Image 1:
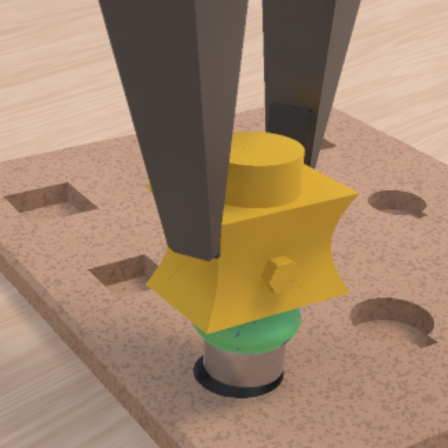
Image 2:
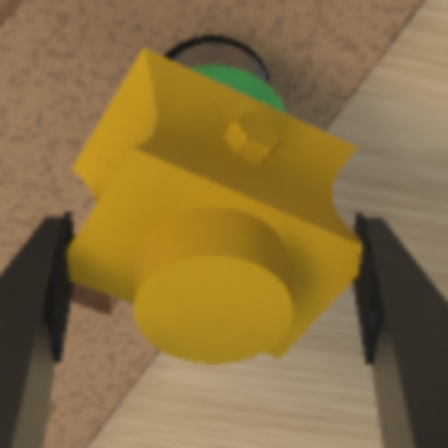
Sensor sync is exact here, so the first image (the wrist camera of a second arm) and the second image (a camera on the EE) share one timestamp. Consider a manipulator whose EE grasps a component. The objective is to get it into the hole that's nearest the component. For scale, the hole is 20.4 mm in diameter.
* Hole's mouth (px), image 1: (238, 371)
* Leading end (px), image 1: (243, 366)
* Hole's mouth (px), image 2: (210, 87)
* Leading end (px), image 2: (213, 86)
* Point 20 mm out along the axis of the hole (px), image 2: (214, 150)
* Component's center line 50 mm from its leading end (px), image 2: (213, 282)
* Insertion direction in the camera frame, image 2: [-0.03, -0.61, 0.79]
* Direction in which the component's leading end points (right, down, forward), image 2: [0.02, -0.63, 0.77]
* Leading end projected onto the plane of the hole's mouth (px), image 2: (213, 79)
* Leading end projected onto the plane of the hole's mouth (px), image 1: (243, 374)

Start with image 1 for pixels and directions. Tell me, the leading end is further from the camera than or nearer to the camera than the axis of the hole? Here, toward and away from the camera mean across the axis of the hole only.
Nearer

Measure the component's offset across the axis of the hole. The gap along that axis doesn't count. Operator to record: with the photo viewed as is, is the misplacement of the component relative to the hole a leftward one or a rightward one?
Rightward

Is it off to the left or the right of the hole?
right

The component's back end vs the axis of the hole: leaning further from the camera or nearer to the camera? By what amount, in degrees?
Further, 3 deg

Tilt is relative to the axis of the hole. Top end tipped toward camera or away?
away

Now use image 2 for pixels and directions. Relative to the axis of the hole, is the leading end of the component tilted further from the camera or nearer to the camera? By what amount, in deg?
Nearer, 1 deg

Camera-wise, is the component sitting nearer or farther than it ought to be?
nearer
